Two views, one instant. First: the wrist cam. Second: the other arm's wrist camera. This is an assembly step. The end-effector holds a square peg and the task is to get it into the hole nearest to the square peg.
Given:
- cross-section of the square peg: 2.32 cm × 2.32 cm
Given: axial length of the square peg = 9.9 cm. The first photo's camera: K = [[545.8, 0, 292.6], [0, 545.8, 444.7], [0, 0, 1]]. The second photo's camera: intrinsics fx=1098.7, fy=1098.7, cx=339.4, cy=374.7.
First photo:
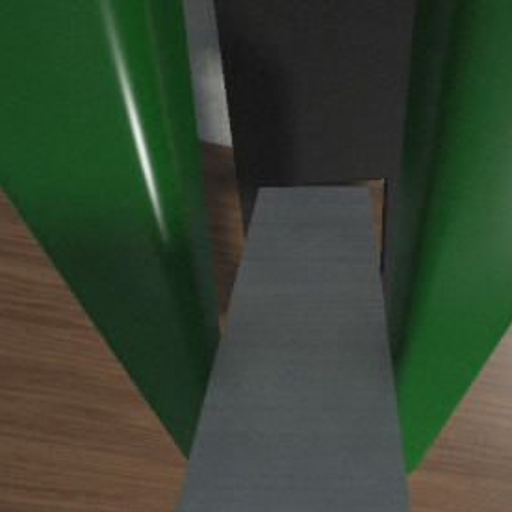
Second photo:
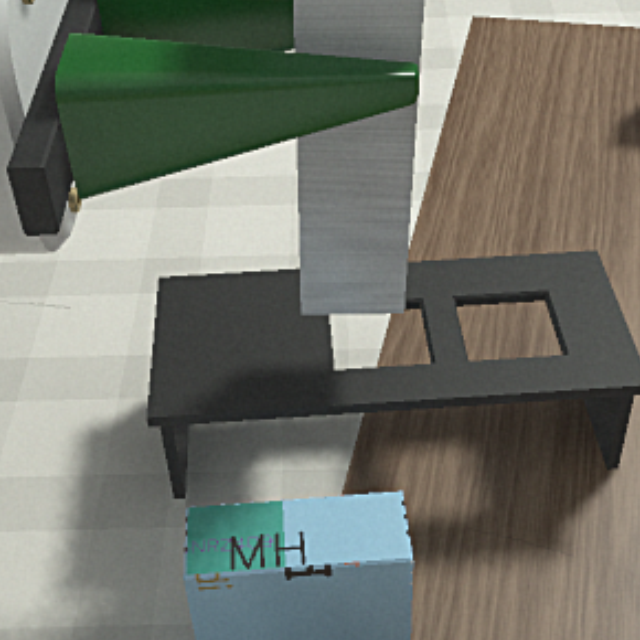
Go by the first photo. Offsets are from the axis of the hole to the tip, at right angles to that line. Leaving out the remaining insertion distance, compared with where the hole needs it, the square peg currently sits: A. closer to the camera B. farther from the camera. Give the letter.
A
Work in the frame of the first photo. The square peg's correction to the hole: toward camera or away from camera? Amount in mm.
Away from camera, 7.6 mm.
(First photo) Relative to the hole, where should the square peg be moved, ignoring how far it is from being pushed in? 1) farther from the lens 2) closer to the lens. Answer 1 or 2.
1
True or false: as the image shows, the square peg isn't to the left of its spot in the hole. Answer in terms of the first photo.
False
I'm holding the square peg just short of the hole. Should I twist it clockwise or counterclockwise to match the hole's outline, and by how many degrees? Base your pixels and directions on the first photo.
Counterclockwise, 2.6 degrees.
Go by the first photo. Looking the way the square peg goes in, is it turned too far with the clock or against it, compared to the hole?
With it
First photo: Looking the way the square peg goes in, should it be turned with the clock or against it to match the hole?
Against it
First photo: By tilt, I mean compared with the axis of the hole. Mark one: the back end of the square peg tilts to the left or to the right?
left
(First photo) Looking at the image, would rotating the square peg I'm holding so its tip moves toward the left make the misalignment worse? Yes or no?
No
